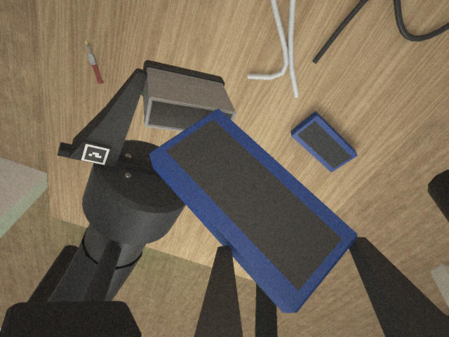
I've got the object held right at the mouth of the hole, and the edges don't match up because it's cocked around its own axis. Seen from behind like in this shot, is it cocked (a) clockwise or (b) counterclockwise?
b
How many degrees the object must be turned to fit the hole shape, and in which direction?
22.2° clockwise
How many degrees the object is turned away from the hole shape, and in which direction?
22.2° counterclockwise
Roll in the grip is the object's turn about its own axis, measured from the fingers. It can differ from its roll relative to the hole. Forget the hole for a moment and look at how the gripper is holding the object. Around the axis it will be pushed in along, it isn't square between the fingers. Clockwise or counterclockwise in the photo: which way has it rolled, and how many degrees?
clockwise, 3.6 degrees
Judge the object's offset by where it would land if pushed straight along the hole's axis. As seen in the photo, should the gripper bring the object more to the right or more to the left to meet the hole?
It should bring it more to the right.
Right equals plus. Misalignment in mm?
-6.0 mm
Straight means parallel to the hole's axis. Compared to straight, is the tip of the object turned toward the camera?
Yes
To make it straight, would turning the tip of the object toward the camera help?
No
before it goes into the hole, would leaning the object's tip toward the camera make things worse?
yes
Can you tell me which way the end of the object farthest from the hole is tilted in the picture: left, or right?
Right
